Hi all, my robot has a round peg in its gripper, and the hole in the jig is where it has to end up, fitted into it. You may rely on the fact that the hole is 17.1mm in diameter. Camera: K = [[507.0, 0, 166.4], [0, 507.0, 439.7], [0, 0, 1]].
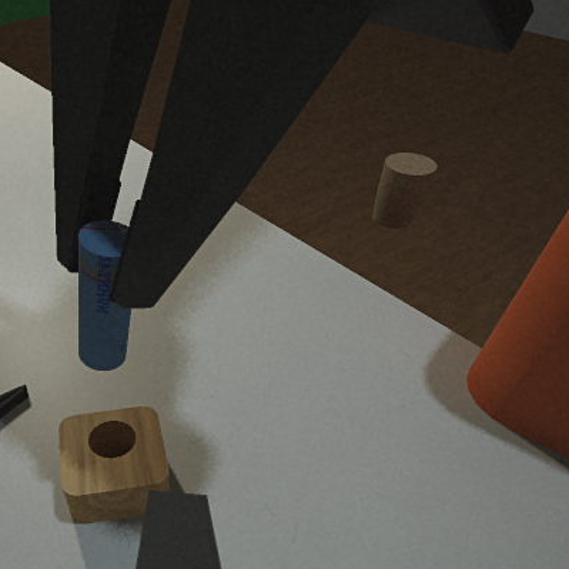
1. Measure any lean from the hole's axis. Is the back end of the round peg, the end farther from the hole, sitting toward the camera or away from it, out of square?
Toward the camera
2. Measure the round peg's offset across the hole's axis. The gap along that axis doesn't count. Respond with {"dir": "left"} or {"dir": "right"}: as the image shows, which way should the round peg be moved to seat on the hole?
{"dir": "left"}
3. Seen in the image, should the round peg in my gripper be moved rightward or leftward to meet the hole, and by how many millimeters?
Leftward, 1.2 mm
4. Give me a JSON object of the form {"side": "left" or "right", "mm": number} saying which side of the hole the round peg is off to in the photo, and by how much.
{"side": "right", "mm": 1.2}
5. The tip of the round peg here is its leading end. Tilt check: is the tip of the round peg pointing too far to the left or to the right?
left
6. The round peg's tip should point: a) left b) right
b
